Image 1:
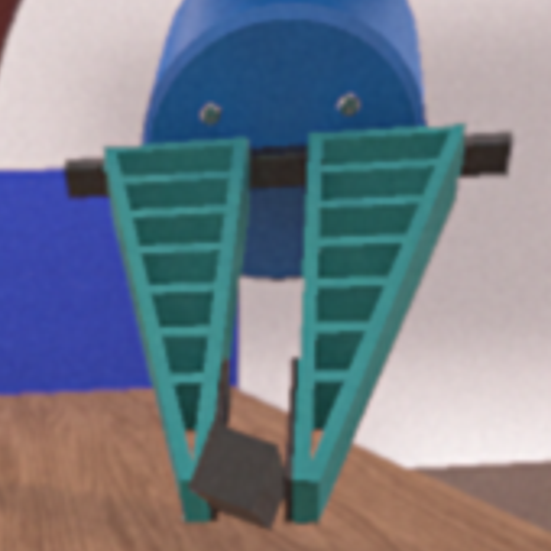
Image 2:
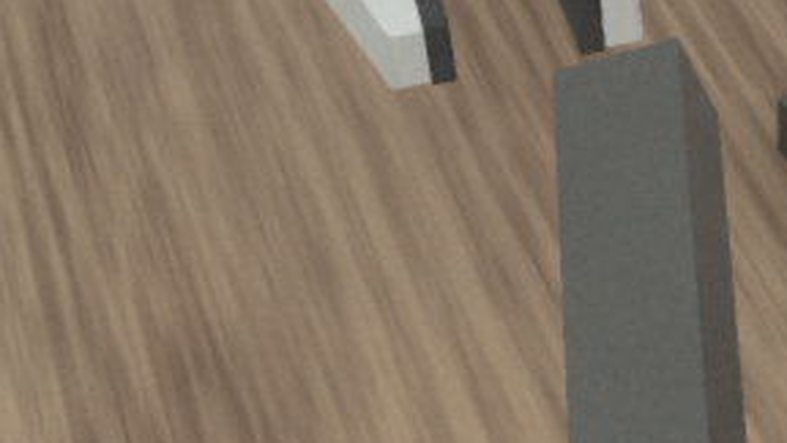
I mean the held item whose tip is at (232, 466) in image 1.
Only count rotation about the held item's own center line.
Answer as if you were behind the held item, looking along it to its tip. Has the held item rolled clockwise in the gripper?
No
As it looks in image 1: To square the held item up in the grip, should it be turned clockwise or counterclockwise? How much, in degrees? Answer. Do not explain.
19° counterclockwise
